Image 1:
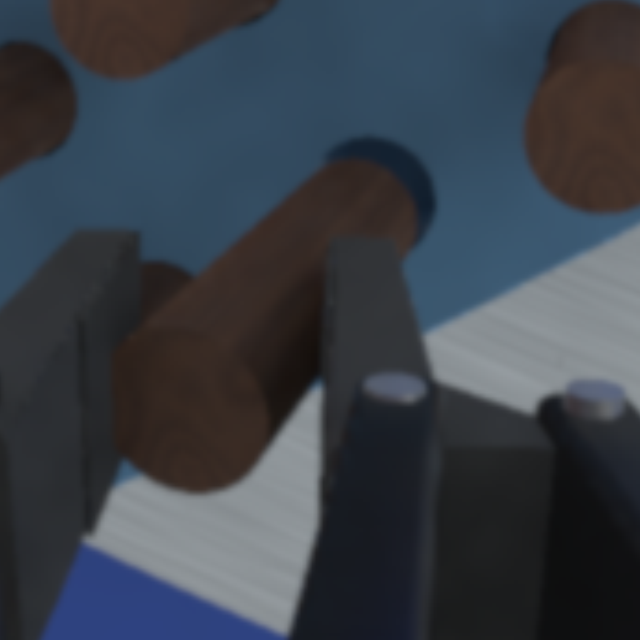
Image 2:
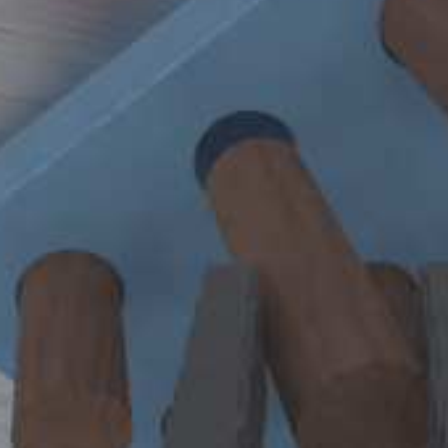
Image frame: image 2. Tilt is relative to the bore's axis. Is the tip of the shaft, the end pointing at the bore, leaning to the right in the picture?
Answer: No
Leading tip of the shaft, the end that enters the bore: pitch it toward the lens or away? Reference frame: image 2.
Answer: Away
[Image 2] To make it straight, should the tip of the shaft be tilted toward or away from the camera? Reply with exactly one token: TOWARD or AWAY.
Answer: AWAY
